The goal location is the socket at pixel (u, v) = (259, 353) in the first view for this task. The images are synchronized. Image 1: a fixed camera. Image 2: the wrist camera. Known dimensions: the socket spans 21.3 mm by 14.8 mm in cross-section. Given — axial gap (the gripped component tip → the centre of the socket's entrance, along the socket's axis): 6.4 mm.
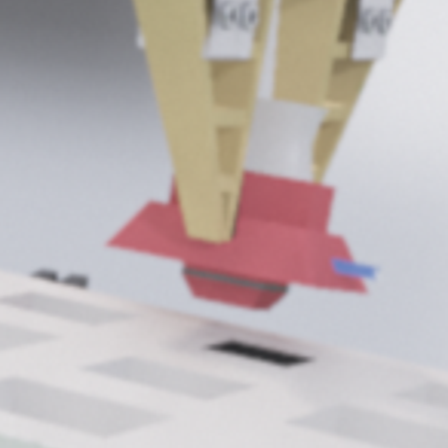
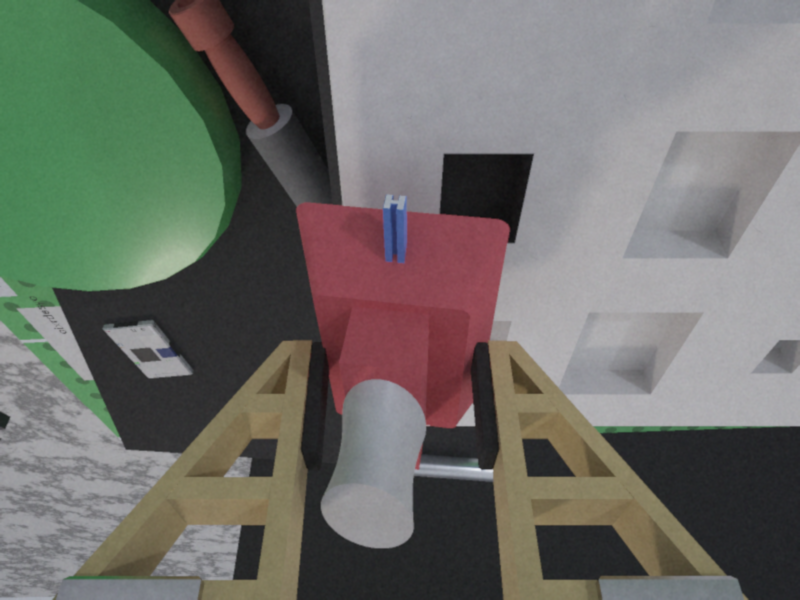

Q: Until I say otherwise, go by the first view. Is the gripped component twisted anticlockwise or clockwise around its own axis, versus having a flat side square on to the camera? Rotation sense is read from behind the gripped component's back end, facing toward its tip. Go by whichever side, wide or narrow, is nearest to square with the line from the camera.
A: clockwise
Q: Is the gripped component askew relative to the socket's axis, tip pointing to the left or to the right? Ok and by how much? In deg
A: left, 3 deg
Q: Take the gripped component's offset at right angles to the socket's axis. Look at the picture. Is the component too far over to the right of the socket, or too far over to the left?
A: left
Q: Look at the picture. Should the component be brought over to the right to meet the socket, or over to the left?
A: right
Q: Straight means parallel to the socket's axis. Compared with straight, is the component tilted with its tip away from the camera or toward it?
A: It's tilted with its tip toward the camera.
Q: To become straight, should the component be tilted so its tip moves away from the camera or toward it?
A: It should be tilted so its tip moves away from the camera.
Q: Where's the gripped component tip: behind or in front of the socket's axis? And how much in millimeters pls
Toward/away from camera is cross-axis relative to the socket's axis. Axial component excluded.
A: behind, 18.2 mm
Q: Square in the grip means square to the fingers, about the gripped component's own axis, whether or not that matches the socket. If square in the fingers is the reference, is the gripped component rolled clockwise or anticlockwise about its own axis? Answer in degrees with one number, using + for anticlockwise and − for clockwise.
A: 1
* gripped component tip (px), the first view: (230, 305)
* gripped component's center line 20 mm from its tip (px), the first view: (247, 214)
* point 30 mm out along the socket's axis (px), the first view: (278, 213)
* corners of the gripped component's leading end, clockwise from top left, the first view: (193, 298), (212, 300), (268, 311), (249, 310)
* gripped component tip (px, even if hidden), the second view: (408, 283)
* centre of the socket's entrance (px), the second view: (482, 202)
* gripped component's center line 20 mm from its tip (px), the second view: (392, 374)
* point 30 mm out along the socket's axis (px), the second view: (499, 342)
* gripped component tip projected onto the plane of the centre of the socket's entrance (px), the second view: (408, 258)
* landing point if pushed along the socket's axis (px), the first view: (227, 333)
